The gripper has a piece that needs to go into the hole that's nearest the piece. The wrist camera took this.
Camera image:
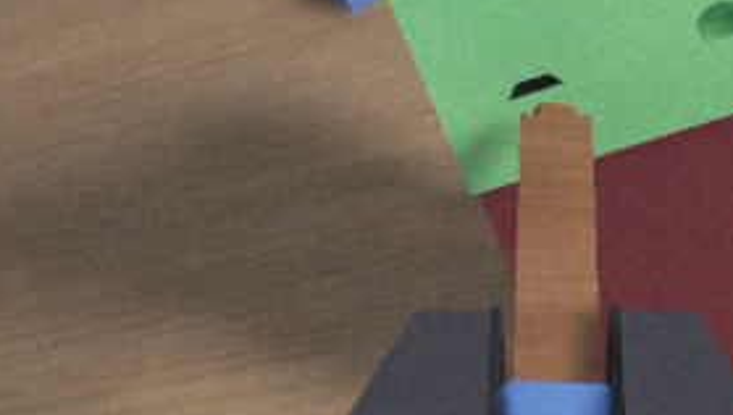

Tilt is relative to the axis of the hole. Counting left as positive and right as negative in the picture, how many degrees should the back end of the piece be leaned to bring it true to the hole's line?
-9°
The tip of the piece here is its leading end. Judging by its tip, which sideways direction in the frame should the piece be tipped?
Left
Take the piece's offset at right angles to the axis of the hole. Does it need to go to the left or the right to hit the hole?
left
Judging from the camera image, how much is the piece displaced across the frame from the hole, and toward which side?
1.9 mm toward the right
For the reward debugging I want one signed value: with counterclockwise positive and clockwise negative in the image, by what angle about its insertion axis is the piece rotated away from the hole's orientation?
-17°
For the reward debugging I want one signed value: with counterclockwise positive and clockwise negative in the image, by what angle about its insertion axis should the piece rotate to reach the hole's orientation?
17°
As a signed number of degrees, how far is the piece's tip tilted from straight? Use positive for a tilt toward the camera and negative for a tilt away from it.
+4°
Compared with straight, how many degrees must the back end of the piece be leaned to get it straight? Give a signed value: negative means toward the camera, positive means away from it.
-4°
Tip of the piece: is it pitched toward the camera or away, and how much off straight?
Toward, 4°
